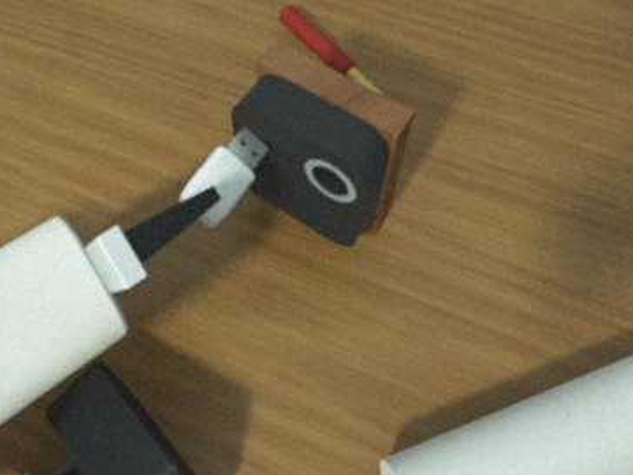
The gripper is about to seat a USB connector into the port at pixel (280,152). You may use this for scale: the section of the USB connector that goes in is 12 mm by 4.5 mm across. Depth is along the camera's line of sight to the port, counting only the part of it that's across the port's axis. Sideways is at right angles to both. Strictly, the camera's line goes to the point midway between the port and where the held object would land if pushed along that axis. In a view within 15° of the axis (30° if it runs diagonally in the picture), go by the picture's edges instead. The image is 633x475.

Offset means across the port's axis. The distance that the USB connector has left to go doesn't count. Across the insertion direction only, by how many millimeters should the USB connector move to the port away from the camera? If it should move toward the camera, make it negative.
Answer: -4.3 mm
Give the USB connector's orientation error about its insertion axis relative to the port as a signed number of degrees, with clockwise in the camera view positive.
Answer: 29°
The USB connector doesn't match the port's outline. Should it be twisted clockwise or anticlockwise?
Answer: anticlockwise
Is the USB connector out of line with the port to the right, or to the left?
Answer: left
